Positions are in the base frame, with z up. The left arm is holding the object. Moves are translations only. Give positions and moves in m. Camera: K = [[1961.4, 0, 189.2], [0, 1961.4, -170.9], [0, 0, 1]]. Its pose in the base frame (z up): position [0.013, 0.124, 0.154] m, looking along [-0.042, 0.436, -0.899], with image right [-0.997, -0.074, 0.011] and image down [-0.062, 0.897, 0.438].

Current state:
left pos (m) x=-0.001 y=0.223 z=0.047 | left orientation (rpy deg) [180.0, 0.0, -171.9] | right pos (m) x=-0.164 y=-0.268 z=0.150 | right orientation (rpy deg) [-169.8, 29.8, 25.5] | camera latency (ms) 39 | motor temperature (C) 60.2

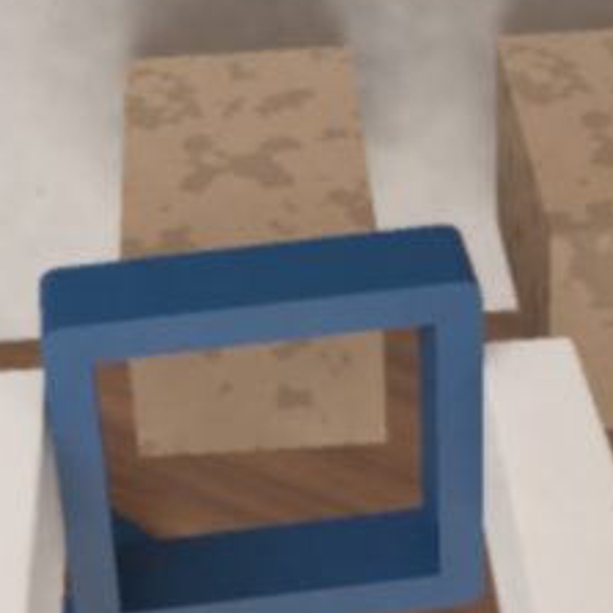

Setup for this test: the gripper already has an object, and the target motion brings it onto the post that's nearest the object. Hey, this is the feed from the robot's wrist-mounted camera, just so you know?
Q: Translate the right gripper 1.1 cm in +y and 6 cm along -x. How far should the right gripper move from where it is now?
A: x=-0.060 y=0.011 z=0.000
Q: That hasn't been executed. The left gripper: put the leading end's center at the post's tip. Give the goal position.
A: x=-0.002 y=0.229 z=0.034
